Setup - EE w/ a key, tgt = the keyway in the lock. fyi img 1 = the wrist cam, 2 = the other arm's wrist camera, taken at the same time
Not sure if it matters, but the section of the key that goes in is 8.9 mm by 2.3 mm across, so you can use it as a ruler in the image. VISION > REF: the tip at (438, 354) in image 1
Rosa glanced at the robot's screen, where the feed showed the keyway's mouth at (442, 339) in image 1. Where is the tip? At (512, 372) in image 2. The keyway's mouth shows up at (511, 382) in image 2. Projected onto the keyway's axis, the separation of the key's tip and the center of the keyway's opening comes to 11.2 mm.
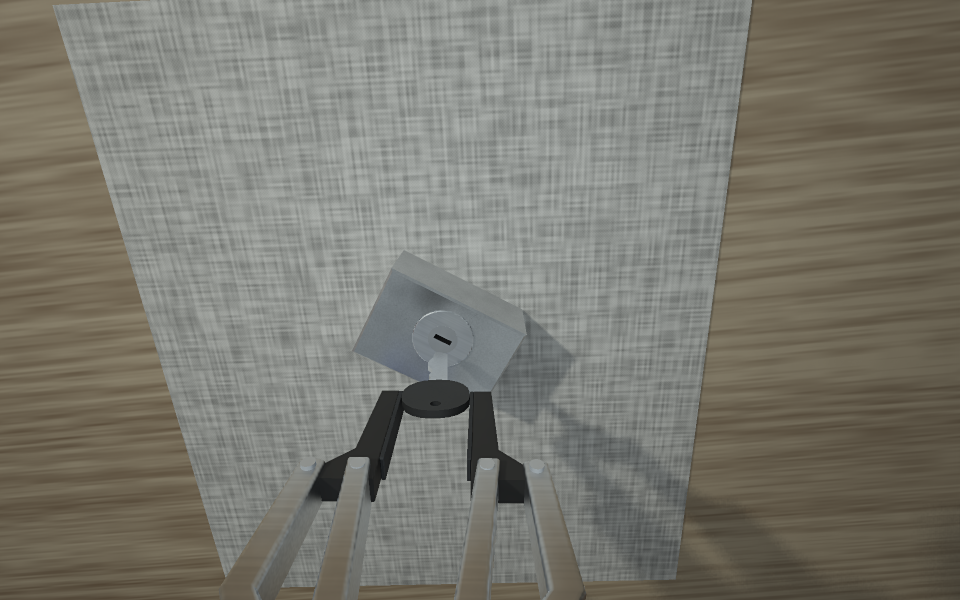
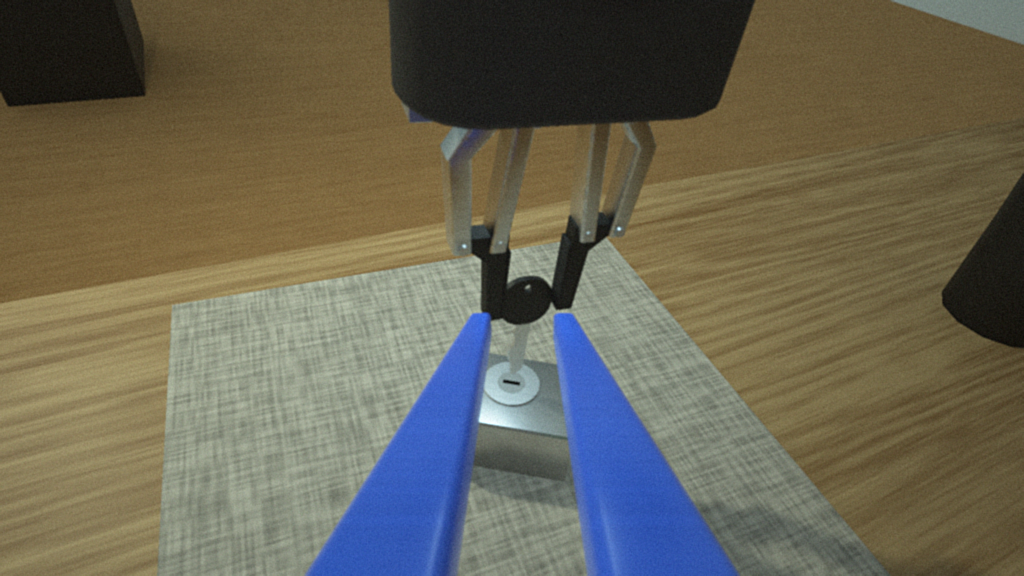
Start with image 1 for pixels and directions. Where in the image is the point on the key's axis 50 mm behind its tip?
(435, 403)
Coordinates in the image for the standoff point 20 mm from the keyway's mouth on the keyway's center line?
(438, 357)
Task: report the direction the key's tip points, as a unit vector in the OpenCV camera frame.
[-0.07, -0.27, 0.96]
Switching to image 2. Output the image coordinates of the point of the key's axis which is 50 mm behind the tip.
(526, 292)
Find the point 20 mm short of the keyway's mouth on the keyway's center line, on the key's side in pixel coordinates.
(514, 356)
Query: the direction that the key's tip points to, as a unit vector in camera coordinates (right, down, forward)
[-0.14, 0.82, 0.56]
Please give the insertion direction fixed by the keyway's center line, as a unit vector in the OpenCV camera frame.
[-0.09, 0.76, 0.64]
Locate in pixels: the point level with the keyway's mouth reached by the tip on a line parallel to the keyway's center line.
(510, 386)
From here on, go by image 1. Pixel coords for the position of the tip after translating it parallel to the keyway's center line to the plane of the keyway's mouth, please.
(440, 344)
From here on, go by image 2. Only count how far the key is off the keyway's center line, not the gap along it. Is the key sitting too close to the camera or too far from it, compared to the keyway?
Too close
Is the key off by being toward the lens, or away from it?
Toward the lens, 2.8 mm.
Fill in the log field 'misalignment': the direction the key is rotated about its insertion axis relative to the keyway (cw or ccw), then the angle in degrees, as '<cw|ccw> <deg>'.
ccw 27
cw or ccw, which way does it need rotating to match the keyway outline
cw
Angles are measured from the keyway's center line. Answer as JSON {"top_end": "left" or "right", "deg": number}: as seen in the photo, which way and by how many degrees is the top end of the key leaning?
{"top_end": "right", "deg": 2}
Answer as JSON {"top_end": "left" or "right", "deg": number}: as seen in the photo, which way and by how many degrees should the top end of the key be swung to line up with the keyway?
{"top_end": "left", "deg": 2}
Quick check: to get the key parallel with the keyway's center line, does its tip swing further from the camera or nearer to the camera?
further
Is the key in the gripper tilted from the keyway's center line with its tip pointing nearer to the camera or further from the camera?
nearer
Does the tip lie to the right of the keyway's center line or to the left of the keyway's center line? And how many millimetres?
left, 0.1 mm
